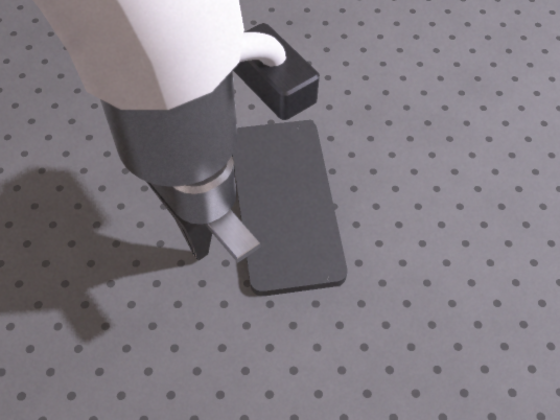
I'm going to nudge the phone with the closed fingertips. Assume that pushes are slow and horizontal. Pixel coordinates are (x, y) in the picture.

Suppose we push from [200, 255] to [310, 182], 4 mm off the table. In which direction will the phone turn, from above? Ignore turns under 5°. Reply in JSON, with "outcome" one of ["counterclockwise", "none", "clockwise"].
{"outcome": "none"}
